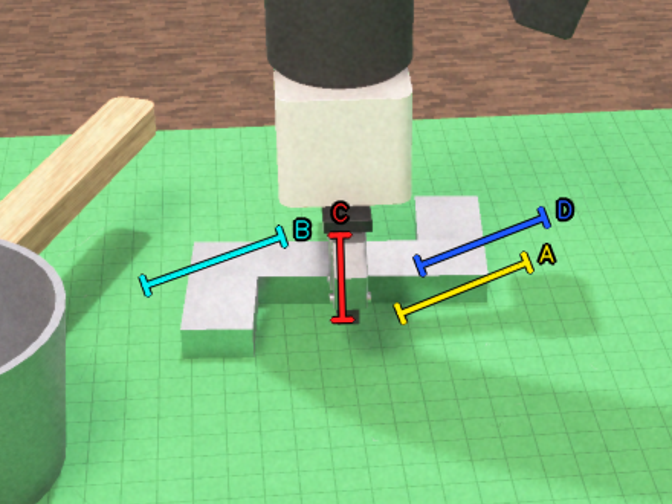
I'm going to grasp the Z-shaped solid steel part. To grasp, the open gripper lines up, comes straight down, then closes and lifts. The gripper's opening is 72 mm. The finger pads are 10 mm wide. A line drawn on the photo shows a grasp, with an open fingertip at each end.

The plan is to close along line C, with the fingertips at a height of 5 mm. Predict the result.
It's held firmly, and lifts cleanly.
